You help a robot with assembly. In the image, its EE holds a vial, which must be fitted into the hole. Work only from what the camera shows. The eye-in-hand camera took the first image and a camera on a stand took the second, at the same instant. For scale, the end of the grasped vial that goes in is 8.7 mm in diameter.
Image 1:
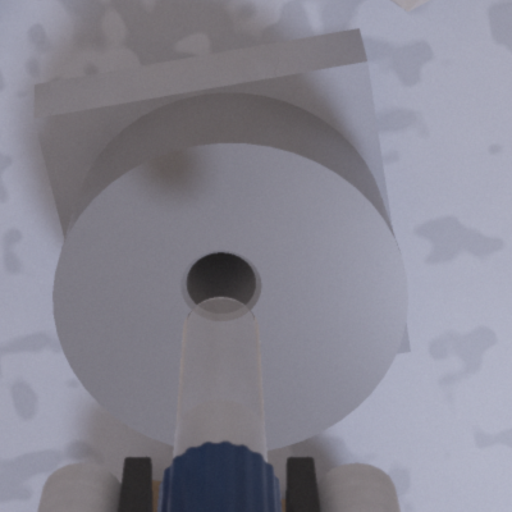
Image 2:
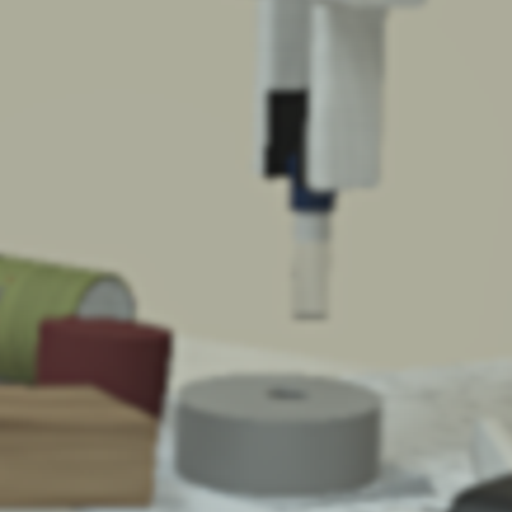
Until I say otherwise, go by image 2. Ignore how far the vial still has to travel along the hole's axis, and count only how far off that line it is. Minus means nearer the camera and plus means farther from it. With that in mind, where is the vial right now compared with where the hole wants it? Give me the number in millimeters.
+3.2 mm
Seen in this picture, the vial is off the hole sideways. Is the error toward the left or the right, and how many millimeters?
Toward the right, 4.6 mm
